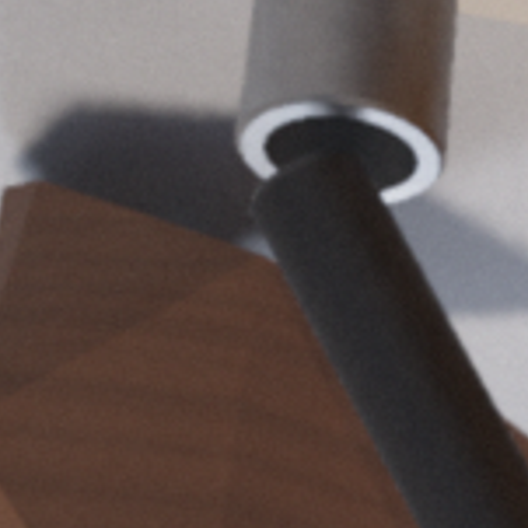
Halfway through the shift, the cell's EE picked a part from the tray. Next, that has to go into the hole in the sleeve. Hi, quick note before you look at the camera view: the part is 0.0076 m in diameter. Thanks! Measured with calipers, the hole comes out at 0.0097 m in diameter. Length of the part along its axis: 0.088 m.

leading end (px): [300, 174]
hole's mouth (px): [341, 156]
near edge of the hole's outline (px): [346, 116]
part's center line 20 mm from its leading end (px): [453, 457]
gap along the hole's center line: 3.2 mm
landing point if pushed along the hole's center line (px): [305, 129]

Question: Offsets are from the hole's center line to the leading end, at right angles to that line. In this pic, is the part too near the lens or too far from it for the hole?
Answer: Too near

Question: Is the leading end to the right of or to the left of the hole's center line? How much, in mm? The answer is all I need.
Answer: left, 2.3 mm

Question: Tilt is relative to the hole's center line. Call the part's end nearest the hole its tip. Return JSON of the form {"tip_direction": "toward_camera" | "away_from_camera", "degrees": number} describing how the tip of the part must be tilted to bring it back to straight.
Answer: {"tip_direction": "away_from_camera", "degrees": 10}

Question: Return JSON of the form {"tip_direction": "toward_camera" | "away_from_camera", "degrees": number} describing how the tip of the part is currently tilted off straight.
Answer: {"tip_direction": "toward_camera", "degrees": 10}

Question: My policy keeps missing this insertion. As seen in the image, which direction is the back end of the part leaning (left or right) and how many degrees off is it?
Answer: Right, 32 degrees
